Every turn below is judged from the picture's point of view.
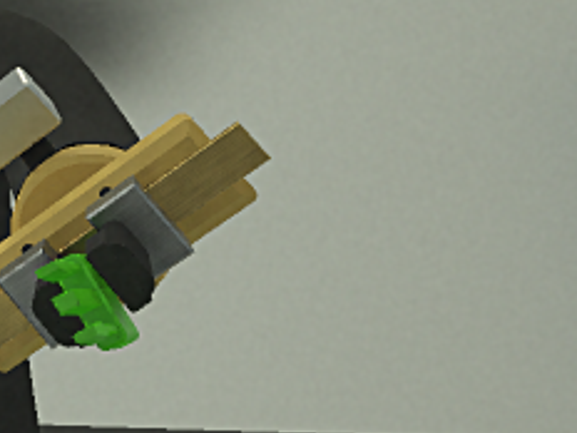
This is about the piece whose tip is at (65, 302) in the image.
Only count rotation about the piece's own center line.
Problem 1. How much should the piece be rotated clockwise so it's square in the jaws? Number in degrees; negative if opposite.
-7

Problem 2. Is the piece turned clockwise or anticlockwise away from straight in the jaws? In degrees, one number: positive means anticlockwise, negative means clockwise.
-7

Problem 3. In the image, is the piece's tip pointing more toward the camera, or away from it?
Toward
